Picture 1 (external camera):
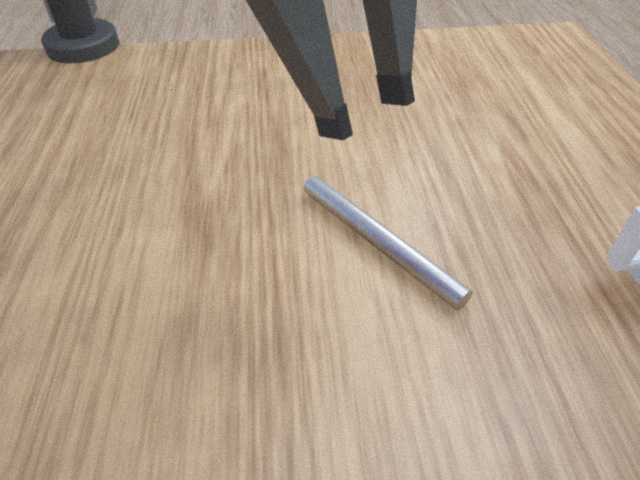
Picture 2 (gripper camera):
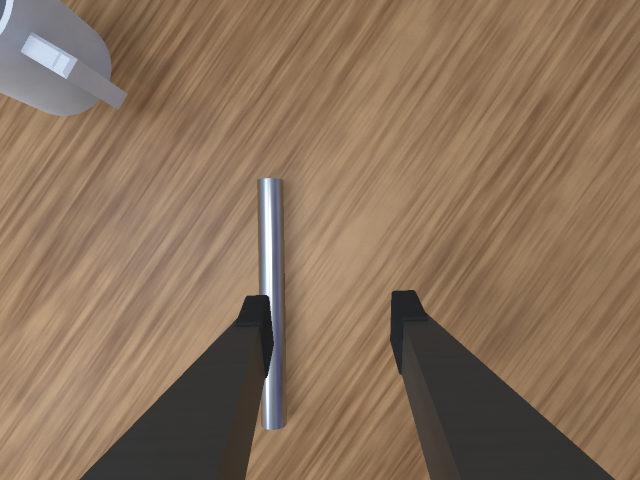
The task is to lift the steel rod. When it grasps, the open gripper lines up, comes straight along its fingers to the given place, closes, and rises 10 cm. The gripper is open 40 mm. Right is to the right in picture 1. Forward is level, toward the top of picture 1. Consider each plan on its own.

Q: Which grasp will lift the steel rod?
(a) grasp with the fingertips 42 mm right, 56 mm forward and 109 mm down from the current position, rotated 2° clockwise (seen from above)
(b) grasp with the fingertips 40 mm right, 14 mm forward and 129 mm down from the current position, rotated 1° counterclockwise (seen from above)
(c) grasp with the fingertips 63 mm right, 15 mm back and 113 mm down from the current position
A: (b)

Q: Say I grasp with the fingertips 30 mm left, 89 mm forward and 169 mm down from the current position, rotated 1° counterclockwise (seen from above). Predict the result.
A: A finger hits the table on the way in.

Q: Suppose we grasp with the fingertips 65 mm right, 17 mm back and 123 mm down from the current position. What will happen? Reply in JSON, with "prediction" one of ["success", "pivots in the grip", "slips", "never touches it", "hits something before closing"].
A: {"prediction": "slips"}

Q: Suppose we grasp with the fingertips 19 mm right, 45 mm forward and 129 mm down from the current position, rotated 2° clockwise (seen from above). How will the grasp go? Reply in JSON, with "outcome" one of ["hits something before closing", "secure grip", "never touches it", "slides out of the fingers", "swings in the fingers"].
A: {"outcome": "secure grip"}

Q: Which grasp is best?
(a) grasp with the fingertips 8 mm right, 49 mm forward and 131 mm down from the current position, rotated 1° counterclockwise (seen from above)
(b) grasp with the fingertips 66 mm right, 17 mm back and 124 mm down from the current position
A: (a)
